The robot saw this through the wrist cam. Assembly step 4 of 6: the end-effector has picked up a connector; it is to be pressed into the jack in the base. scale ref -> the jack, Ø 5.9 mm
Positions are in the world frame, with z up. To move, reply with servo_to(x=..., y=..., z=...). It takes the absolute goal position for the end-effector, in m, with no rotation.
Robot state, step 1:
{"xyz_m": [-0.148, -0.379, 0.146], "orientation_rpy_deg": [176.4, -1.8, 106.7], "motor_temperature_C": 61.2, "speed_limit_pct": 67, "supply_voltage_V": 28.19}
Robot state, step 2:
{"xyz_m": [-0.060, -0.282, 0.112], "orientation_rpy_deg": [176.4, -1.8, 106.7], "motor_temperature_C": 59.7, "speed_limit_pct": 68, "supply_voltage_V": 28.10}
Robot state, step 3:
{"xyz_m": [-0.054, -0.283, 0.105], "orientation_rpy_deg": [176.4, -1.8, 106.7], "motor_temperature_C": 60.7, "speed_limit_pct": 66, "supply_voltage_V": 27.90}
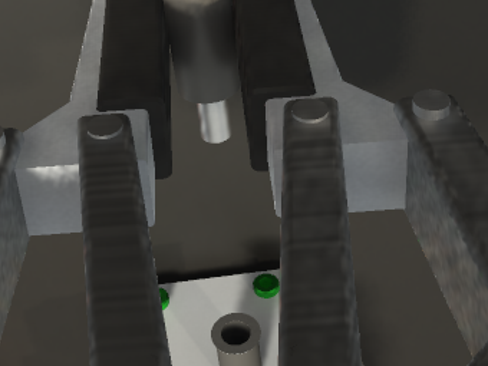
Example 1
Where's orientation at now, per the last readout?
[176.4, -1.8, 106.7]
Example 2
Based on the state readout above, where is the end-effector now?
[-0.054, -0.283, 0.105]
